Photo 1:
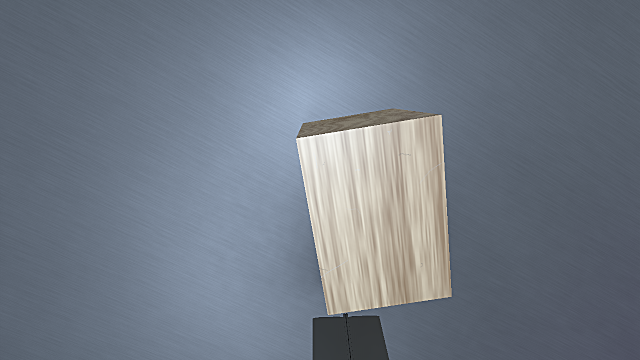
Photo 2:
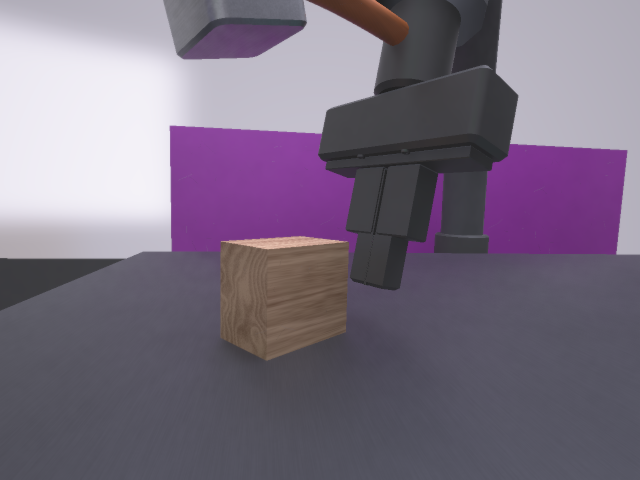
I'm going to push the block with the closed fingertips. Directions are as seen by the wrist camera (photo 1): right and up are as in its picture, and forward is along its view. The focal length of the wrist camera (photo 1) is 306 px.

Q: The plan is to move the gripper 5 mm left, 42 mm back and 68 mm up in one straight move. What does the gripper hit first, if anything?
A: The block
